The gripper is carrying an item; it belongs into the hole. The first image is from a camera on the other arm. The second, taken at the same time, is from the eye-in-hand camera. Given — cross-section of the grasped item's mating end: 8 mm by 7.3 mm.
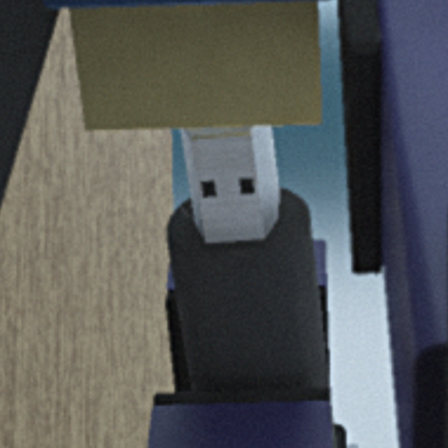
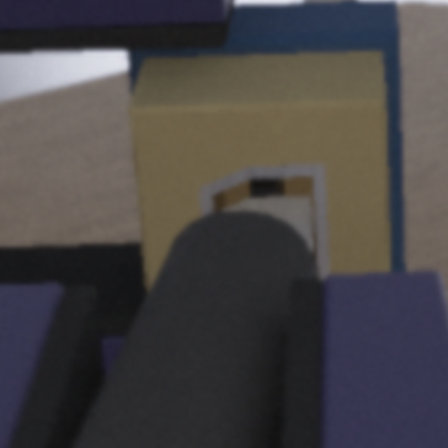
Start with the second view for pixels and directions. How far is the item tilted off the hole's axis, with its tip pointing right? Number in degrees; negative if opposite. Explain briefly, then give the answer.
Tip at (264, 248)
30 mm back along its center line: (207, 417)
If it were straight, that would be at (245, 444)
The difference has a component of 40.3 px left
At about 17.2 px/mm, that's 40.3 / 17.2 = 2.3 mm
Its tail end leans asin(2.3 / 30) = 4° that way, so its tip points right
Answer: 4
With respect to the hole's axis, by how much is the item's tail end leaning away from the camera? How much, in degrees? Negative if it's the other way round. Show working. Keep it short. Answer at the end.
If it were straight, the item would be seen about 23° from end-on
It's seen about 20° from end-on
Its tail end leans 23 - 20 = 3° towards the camera, so its tip points away from the camera
Answer: -3
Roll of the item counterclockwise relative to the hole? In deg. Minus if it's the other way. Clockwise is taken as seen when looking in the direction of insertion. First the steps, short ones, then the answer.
Across its tip, its midline runs from (215, 249) to (313, 248)
Matched to the hole, that would run from (215, 249) to (313, 248)
So it's rolled about 0°
Answer: 0
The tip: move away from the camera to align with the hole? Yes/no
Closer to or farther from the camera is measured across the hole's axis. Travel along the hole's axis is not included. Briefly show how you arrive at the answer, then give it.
The second view: tip at (264, 248), hole at (265, 229)
The first view: tip at (222, 113), hole at (210, 64)
Let g be the gap along the axis, d the offset away from the second view's camera, and s the offset to the right in the second view
s ≈ 0.1 mm
In the second view it looks 1.4 mm out along the axis: 0.37 g + 0.93 d = 1.4
In the first view it looks 4.5 mm out along the axis: 0.82 g + 0.03 d - 0.57 s = 4.5
Solving: g = 5.6 mm, d = -0.7 mm
Answer: yes
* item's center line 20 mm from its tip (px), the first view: (246, 283)
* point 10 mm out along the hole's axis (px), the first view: (217, 152)
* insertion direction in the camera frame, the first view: [-0.03, -0.89, -0.46]
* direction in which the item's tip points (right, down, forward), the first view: [-0.09, -0.91, -0.40]
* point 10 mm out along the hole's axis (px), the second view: (260, 281)
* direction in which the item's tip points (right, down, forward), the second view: [0.03, -0.42, 0.91]
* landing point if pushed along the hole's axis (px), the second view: (267, 220)
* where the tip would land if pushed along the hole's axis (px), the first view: (218, 63)
